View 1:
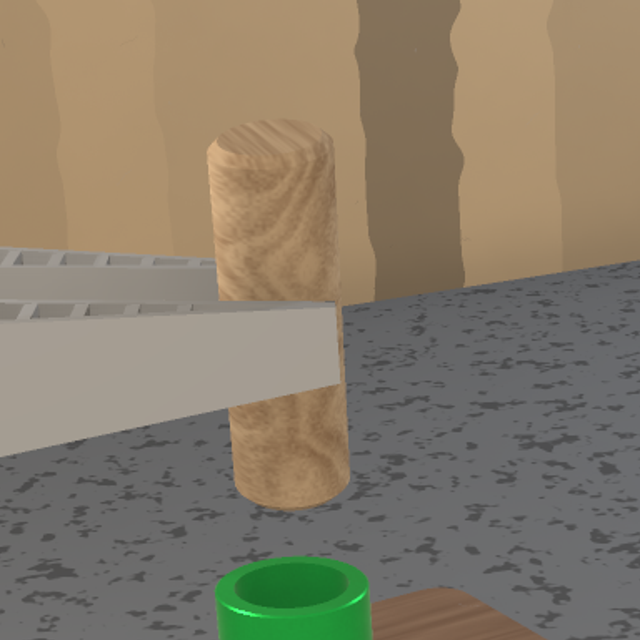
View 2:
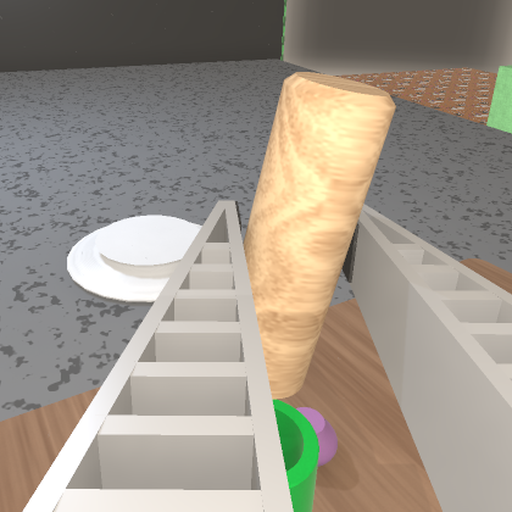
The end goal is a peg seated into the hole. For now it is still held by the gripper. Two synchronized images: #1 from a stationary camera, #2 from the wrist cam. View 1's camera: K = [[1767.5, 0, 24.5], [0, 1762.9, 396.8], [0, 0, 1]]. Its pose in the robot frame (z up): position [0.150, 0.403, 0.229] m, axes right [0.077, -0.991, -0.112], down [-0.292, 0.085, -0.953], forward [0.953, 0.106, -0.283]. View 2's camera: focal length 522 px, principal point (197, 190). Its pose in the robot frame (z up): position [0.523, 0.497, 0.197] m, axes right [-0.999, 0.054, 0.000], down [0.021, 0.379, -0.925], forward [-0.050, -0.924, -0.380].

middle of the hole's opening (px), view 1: (291, 584)
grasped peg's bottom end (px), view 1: (292, 486)
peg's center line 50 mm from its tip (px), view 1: (277, 267)
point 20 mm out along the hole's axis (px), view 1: (284, 496)
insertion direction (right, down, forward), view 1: [0.11, 0.95, 0.28]
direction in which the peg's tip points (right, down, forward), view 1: [0.13, 0.88, 0.46]
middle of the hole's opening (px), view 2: (259, 437)
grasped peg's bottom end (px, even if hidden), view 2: (257, 370)
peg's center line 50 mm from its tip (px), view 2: (307, 199)
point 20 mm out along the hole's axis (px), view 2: (263, 381)
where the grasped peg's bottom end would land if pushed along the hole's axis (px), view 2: (254, 432)
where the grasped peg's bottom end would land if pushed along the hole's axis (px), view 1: (299, 582)
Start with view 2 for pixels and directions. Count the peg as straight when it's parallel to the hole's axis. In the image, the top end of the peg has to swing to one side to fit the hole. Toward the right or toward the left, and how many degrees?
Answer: Toward the left, 11°
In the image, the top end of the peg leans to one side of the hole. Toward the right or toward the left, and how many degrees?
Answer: Toward the right, 11°
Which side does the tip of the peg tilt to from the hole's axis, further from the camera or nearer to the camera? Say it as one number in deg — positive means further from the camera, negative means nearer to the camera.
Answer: -2
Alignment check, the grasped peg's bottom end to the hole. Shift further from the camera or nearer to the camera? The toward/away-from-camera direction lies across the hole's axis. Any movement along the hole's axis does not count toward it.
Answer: nearer
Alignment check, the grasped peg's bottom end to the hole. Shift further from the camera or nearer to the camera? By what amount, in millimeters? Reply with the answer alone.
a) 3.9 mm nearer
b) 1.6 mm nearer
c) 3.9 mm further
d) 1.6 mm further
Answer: b
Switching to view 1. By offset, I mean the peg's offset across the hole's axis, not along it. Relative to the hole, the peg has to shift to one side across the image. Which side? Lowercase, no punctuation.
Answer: left
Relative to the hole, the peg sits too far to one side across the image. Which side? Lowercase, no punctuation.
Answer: right
